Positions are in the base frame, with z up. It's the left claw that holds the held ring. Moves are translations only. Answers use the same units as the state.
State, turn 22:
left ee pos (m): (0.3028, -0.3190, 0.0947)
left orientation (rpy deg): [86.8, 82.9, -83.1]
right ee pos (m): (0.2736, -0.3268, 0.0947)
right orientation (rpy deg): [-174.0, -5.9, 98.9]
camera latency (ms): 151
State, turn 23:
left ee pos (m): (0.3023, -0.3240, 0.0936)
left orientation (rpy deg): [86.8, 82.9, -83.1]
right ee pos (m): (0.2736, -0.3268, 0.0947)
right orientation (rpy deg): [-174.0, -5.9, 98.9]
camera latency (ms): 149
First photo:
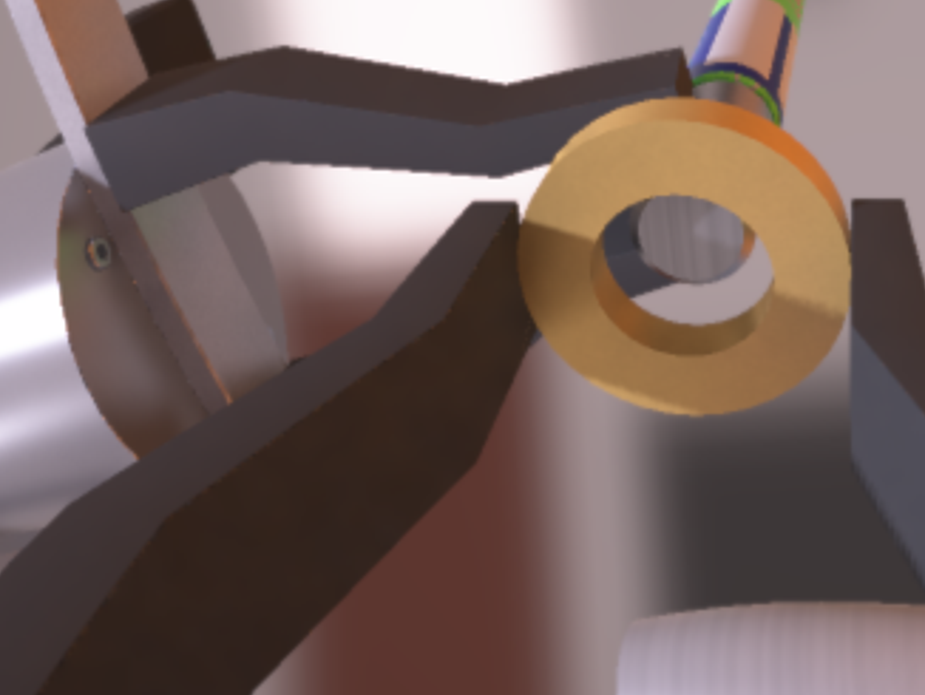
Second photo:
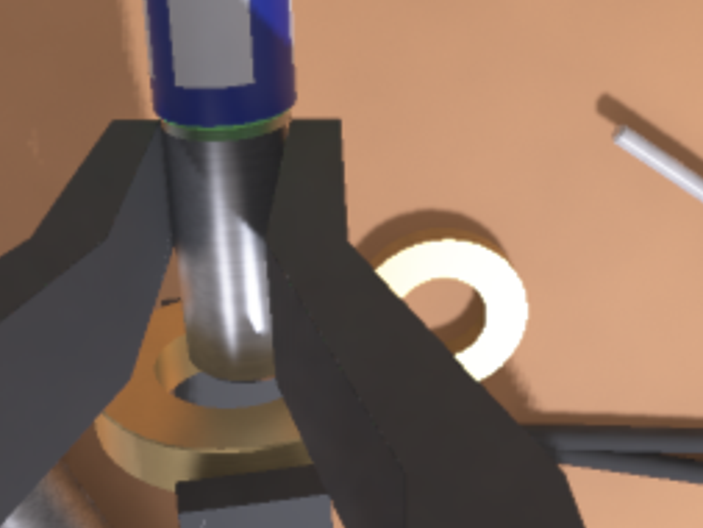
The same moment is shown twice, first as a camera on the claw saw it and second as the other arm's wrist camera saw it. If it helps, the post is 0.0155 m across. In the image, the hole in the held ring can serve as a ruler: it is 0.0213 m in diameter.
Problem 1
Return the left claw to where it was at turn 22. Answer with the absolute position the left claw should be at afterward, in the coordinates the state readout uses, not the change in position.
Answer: (0.3028, -0.3190, 0.0947)

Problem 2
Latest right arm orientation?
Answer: [-174.0, -5.9, 98.9]
